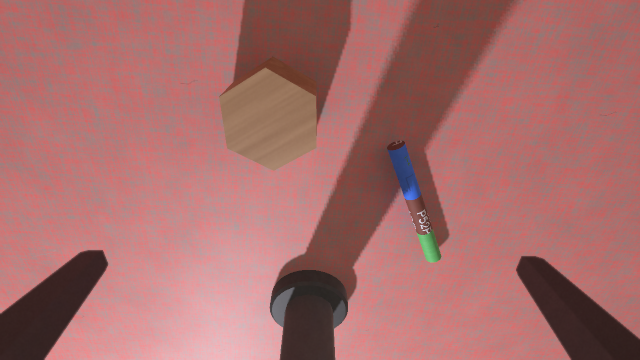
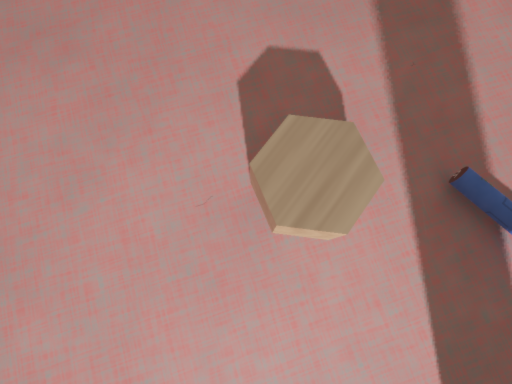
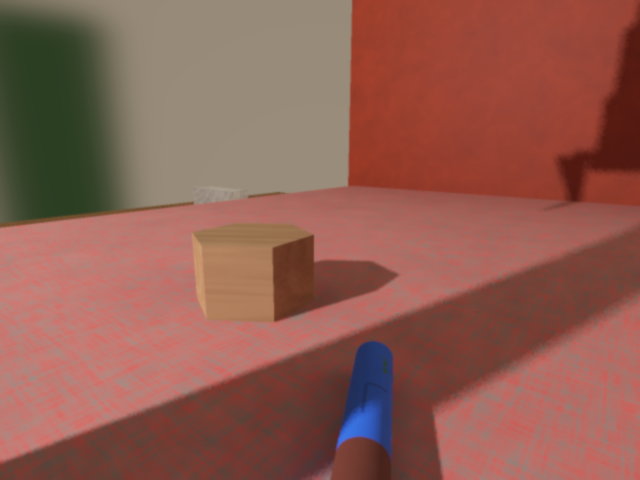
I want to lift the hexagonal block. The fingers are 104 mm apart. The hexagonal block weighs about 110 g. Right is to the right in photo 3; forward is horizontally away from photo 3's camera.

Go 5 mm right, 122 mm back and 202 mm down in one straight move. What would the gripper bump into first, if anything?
Nothing
